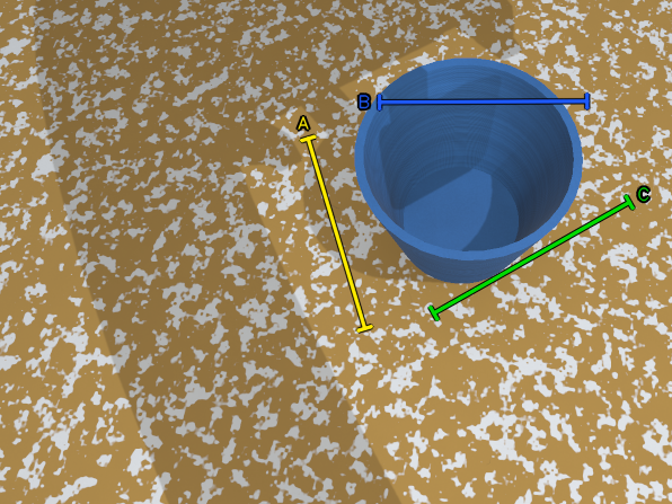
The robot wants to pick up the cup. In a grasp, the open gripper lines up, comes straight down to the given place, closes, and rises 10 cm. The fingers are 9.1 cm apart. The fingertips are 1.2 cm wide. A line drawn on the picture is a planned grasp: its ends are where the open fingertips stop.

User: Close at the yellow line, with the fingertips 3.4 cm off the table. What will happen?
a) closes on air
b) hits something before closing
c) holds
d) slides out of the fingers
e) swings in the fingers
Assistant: a
